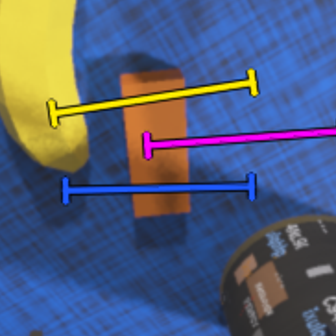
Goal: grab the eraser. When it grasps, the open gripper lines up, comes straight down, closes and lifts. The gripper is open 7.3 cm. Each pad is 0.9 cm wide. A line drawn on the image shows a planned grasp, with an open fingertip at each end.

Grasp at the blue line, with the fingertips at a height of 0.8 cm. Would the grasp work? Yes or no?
Yes
